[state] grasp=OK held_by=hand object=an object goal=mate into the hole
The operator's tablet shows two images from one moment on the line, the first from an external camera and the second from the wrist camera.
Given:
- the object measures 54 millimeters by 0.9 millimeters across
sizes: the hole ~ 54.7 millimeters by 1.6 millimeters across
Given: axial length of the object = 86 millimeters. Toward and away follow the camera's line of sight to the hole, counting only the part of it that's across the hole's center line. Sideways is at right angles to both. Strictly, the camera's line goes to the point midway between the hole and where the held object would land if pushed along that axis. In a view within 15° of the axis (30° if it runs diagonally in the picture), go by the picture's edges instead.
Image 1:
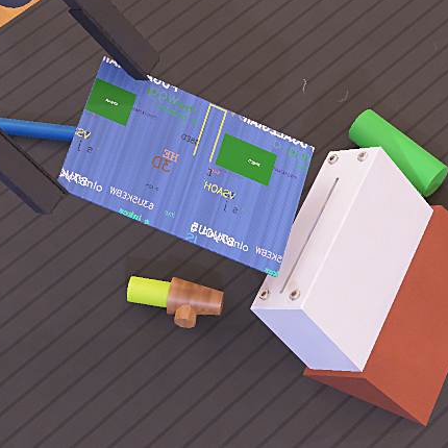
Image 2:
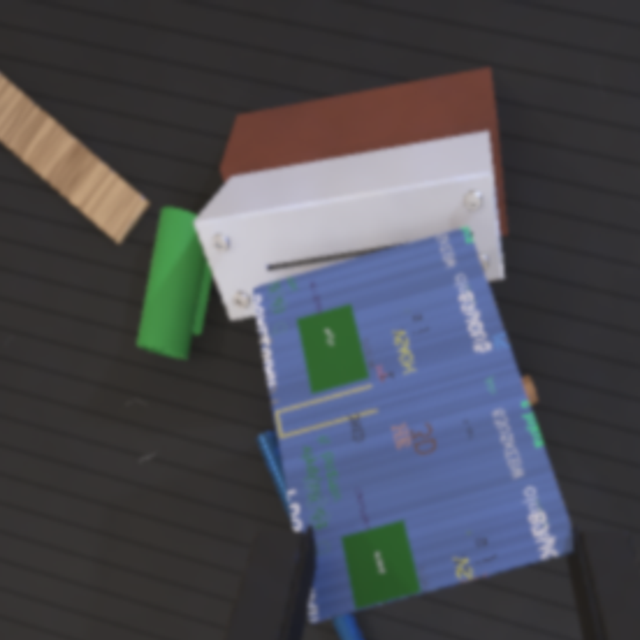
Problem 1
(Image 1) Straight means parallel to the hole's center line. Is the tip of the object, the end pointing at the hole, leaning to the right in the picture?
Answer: Yes
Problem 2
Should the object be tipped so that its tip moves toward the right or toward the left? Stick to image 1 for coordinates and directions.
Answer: Its tip should move toward the left.
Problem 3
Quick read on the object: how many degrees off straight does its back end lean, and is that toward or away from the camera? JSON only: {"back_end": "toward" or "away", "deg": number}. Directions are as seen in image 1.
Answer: {"back_end": "away", "deg": 17}
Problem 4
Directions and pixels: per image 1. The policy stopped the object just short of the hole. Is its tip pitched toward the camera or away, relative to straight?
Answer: Its tip is pitched toward the camera.
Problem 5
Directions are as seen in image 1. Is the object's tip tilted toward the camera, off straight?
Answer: Yes.
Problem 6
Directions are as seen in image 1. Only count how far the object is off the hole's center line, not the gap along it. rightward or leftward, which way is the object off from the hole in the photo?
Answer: rightward
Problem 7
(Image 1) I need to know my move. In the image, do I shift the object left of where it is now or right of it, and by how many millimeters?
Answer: Left of it, 1.9 mm
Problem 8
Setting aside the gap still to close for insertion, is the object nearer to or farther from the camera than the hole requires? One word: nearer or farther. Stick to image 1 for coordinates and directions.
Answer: nearer
